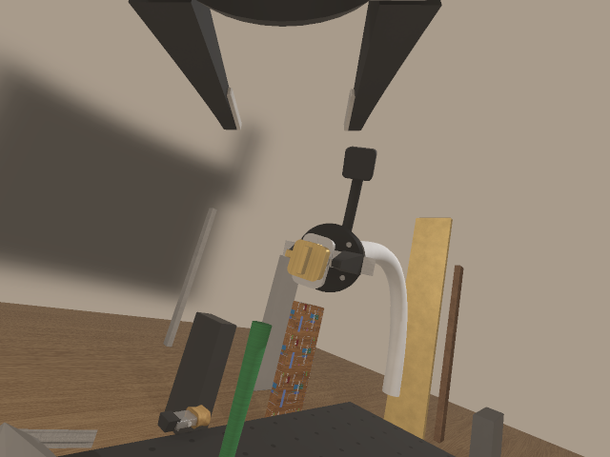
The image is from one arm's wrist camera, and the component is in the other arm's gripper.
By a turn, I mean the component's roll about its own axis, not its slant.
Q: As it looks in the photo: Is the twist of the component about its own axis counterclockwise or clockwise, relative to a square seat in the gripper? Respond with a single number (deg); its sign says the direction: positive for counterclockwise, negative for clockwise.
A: -5.5
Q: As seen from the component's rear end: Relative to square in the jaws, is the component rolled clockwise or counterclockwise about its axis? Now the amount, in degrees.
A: counterclockwise, 5.5°
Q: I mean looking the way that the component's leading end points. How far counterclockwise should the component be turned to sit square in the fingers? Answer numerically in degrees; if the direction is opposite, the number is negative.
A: -5.5
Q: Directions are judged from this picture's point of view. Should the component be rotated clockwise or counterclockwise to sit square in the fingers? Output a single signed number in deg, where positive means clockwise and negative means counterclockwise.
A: -5.5
